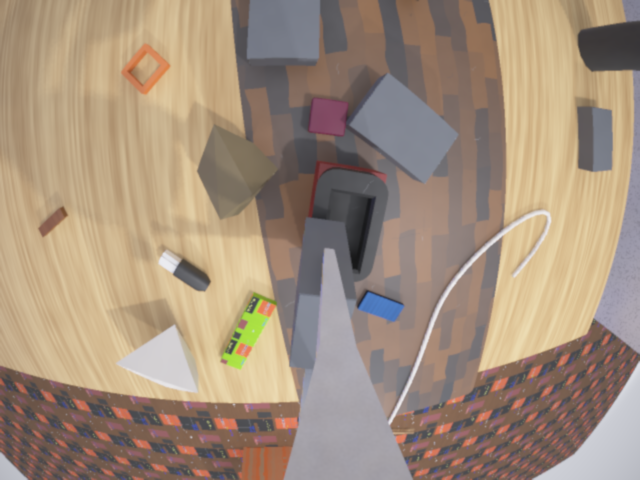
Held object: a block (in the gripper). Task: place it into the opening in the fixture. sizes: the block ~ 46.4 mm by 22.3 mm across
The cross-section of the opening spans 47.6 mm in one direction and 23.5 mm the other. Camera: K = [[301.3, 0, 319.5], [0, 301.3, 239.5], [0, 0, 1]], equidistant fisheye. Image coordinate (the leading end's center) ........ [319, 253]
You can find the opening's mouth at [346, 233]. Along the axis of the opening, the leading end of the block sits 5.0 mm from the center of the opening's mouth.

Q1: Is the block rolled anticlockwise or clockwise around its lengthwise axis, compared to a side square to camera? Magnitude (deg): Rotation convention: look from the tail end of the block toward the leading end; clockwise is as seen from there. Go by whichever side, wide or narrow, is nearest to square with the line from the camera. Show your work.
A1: Across its leading end, its midline runs from [302, 251] to [336, 255]
Square to the camera, that would run from [301, 253] to [336, 253]
So it's rolled about 8° clockwise
Answer: Clockwise, 8°

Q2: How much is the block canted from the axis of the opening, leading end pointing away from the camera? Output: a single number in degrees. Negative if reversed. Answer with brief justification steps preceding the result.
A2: If it were straight, the block would be seen about 21° from end-on
It's seen about 31° from end-on
Its tail end leans 31 - 21 = 10° further from the camera, so its leading end points nearer to the camera
Answer: -10

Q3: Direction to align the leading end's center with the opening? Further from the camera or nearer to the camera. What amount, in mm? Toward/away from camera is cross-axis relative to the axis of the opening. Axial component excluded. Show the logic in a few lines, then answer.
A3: Leading end at [319, 253], opening at [346, 233]
Gap along the axis ≈ 5.0 mm
Pushed straight in, it lands at [319, 250]
Its miss has a component of 17.5 px further from the camera
Scale that way ≈ 1.53 px/mm
Offset = 17.5 / 1.53 = 11.4 mm
Answer: Nearer, 11.4 mm
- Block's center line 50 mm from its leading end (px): [319, 308]
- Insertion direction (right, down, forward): [0.04, -0.31, 0.95]
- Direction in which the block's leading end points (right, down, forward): [0.00, -0.48, 0.88]
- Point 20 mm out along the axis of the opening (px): [347, 243]
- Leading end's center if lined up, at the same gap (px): [346, 235]
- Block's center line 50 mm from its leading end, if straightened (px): [314, 291]
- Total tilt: 11°
